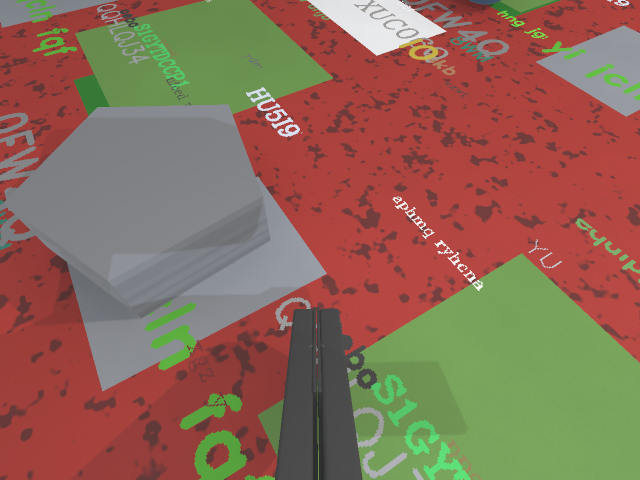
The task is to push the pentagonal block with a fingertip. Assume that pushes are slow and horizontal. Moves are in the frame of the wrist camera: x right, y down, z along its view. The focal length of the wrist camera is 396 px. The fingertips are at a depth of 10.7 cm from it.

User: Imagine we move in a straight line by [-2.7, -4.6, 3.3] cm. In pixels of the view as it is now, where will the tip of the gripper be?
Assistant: [242, 190]

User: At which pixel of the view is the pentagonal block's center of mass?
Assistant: [155, 194]

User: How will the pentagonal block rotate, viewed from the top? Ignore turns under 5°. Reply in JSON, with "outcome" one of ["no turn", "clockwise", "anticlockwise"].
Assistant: {"outcome": "anticlockwise"}
